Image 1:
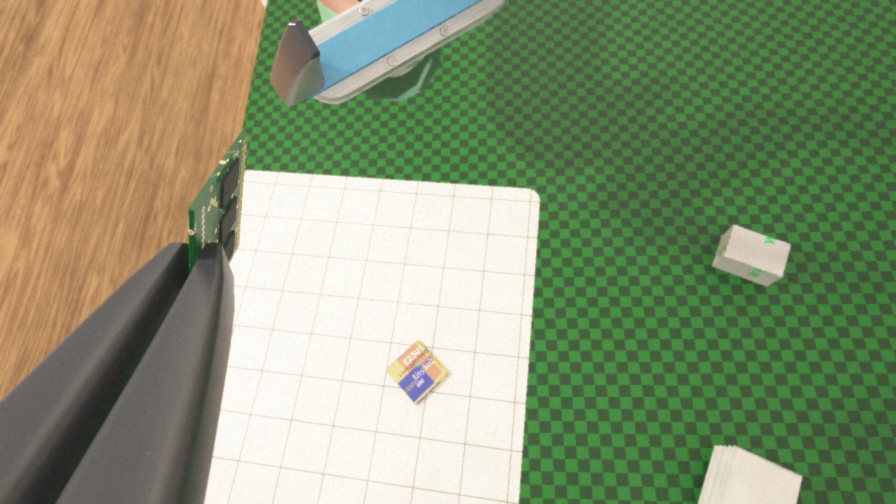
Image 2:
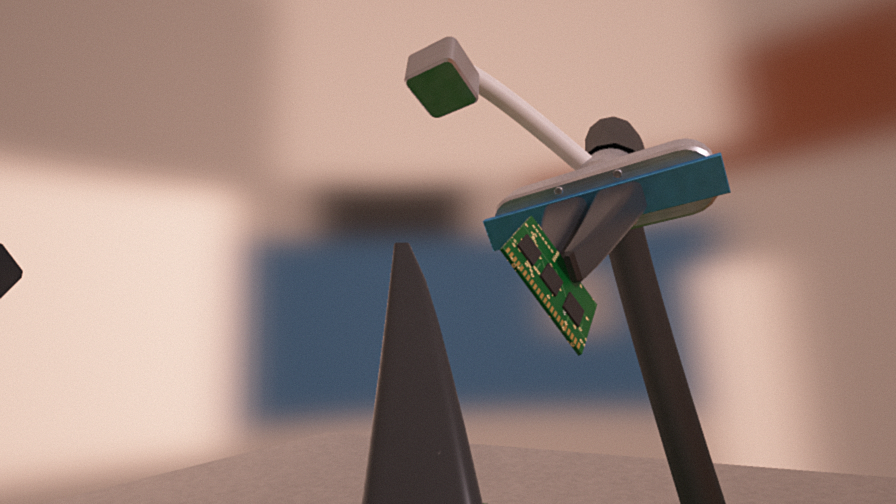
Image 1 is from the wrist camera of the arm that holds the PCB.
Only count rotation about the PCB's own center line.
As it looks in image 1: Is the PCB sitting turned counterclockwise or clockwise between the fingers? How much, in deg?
18 degrees clockwise
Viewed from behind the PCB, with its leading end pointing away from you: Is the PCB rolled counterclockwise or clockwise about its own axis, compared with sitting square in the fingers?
Clockwise
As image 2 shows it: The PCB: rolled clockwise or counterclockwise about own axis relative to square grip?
Counterclockwise
